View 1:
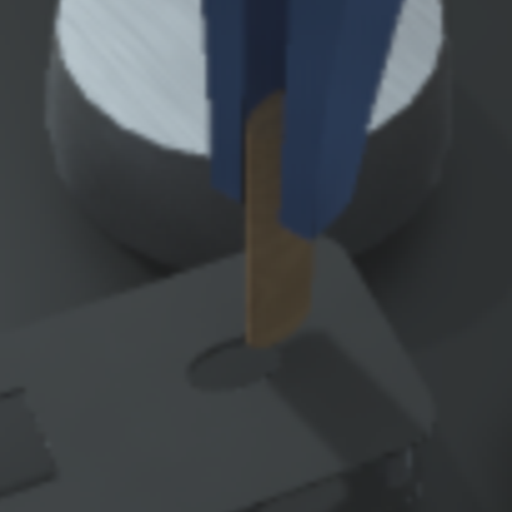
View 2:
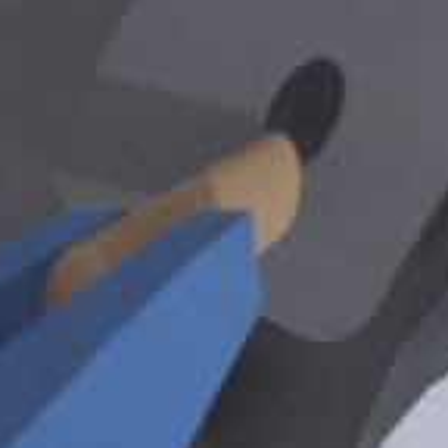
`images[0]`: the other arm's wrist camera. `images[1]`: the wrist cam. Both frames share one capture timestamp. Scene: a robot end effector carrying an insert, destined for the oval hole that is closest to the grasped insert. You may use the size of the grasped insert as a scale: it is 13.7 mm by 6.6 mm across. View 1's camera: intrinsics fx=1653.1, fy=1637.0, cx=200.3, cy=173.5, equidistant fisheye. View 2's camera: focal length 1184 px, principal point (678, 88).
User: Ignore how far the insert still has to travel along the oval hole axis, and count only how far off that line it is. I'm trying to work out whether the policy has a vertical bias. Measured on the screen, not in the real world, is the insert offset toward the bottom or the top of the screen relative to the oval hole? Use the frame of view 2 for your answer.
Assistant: Bottom
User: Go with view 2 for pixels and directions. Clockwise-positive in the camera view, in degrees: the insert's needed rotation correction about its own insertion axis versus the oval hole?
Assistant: 23°
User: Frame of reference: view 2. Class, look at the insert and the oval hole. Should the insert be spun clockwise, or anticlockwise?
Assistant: clockwise
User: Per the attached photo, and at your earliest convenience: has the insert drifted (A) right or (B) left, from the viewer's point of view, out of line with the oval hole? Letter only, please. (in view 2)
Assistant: B
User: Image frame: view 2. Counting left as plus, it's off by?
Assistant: 2.5 mm
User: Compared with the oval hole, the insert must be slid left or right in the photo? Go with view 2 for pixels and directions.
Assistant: Right
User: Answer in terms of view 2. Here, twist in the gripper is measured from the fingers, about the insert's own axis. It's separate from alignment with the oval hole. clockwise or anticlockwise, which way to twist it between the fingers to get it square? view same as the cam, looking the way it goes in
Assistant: anticlockwise
